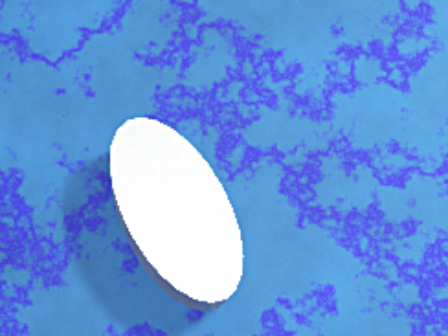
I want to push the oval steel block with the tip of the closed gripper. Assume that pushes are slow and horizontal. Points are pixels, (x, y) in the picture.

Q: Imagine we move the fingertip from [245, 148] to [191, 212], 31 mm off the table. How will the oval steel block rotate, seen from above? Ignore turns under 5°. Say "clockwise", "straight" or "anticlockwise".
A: clockwise
